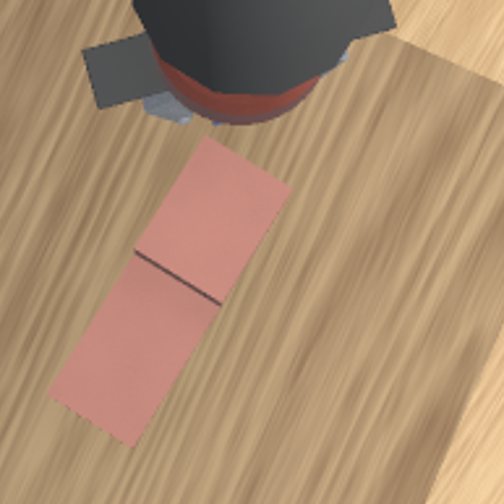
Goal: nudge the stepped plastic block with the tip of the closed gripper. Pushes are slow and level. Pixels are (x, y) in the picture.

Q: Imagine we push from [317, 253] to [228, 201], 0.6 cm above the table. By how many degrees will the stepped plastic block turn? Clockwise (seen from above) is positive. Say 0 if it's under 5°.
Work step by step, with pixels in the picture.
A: In the picture, it goes mostly left.
The center of mass is at [182, 271].
The push's line passes above the center of mass.
Pushing left, above the center of mass, turns it counterclockwise.
Answer: -28
